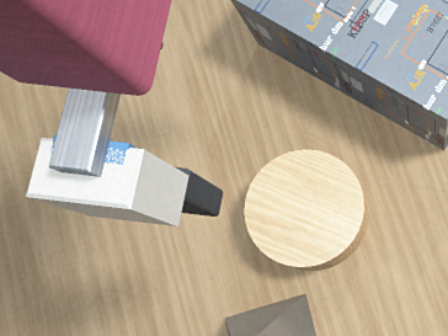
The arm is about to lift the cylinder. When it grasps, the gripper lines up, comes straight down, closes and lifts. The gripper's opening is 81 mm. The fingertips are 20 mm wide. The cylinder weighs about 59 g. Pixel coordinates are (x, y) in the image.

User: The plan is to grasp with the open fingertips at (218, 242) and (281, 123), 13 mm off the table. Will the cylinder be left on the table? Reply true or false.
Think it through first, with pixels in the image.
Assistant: Way in: clear.
The fingers overlap it by 13 mm from their tips.
They only catch its edge, so the first finger pushes it aside.
Answer: true
